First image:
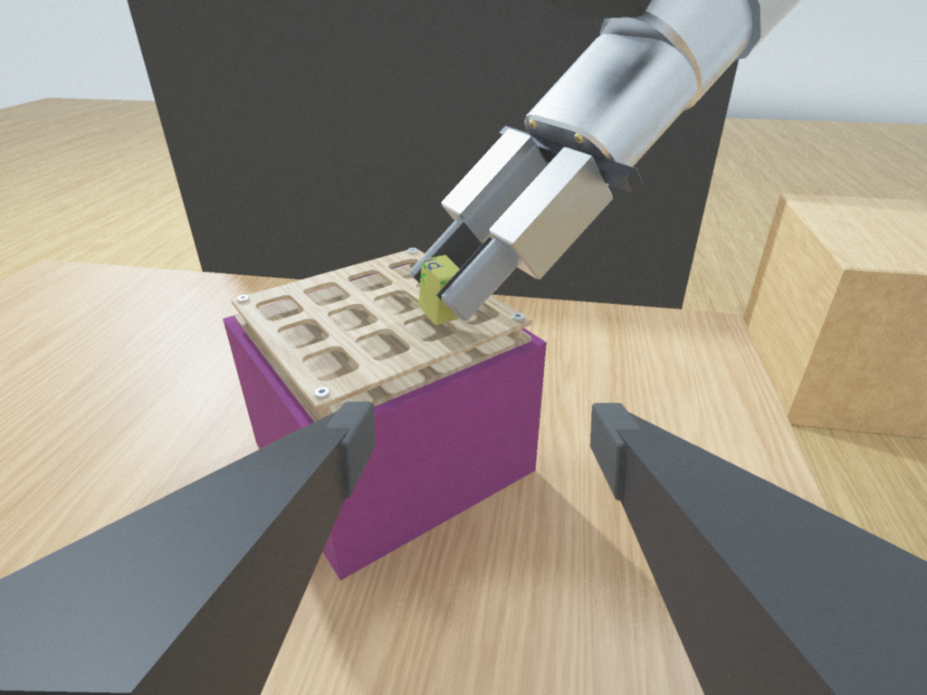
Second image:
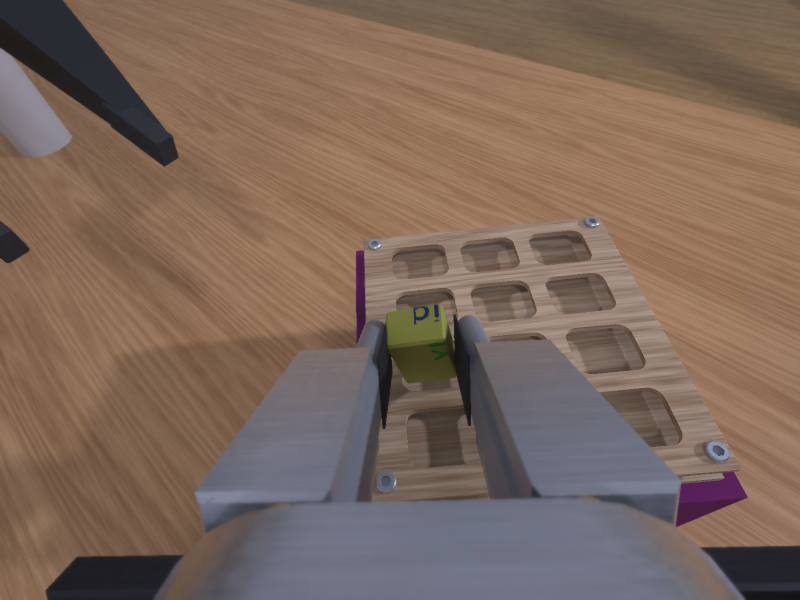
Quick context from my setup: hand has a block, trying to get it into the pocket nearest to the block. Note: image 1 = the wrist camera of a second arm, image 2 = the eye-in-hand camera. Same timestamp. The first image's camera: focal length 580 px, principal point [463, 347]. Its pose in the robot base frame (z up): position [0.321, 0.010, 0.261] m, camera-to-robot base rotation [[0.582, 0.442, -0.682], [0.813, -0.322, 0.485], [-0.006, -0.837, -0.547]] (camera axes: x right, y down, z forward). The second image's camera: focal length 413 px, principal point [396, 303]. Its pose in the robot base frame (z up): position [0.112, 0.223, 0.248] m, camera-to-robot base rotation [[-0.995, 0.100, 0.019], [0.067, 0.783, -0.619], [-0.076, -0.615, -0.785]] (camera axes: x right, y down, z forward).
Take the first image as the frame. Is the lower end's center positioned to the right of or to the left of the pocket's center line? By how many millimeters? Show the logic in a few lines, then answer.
Lower end at [437, 312], pocket at [430, 326]
Gap along the axis ≈ 7.6 mm
Pushed straight in, it lands at [438, 325]
Its miss has a component of 8.1 px to the right
Scale that way ≈ 1.95 px/mm
Offset = 8.1 / 1.95 = 4.2 mm
Final answer: 4.2 mm right
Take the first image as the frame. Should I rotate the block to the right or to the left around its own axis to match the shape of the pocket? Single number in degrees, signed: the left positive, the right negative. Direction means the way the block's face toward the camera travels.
-4
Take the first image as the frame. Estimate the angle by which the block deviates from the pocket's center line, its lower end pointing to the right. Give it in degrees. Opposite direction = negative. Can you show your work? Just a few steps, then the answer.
Lower end at [437, 312]
20 mm back along its center line: [441, 280]
If it were straight, that would be at [436, 277]
The difference has a component of 5.2 px to the right
At about 2.06 px/mm, that's 5.2 / 2.06 = 2.5 mm
Its top leans asin(2.5 / 20) = 7° that way, so its lower end points to the left
Final answer: -7
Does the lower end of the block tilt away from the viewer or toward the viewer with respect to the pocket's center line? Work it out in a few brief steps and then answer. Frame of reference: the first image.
If it were straight, the block would be seen about 60° from end-on
It's seen about 53° from end-on
Its top leans 60 - 53 = 7° toward the viewer, so its lower end points away from the viewer
Final answer: away
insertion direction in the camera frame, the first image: [0.01, 0.84, 0.55]
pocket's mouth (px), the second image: [434, 364]
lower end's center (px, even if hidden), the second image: [430, 364]
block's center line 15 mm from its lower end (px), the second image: [422, 344]
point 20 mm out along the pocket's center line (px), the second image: [433, 336]
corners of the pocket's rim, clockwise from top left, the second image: [399, 345], [462, 339], [471, 385], [403, 392]
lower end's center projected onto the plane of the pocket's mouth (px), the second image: [430, 374]
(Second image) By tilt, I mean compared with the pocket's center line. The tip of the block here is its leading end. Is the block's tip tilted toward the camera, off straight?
No.
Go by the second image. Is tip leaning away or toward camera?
away
